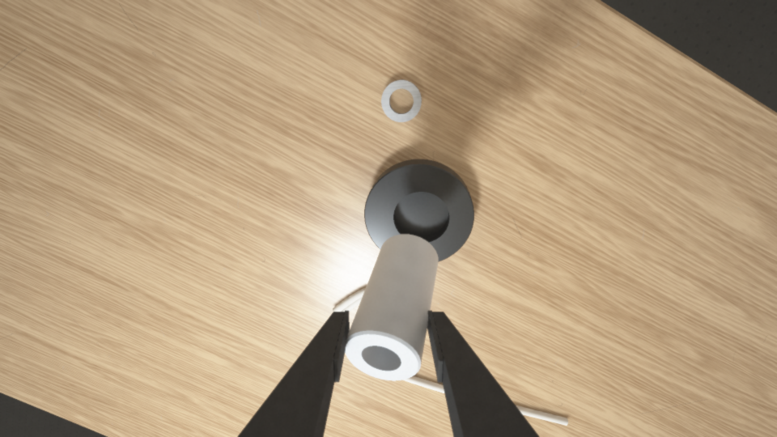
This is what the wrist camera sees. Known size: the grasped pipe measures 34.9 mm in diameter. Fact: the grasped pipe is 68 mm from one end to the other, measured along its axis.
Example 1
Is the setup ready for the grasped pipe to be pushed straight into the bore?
Not yet. Swing the grasped pipe's rear end 7° to the right and 12° toward the viewer, pivoting on its tip. Shift the grasped pipe 6.0 mm to the right and 6.0 mm toward the viewer. Then guide it straight in.
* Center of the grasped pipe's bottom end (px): (408,257)
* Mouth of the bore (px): (421,218)
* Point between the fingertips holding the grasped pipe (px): (388,319)
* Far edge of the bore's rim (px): (419,243)
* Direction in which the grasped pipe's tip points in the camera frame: [0.23, -0.57, 0.79]
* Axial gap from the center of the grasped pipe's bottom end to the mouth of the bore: 45.6 mm
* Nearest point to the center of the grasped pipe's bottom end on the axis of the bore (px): (419,249)
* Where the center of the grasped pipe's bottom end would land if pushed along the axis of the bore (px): (412,225)
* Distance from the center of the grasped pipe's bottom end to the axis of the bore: 8.5 mm
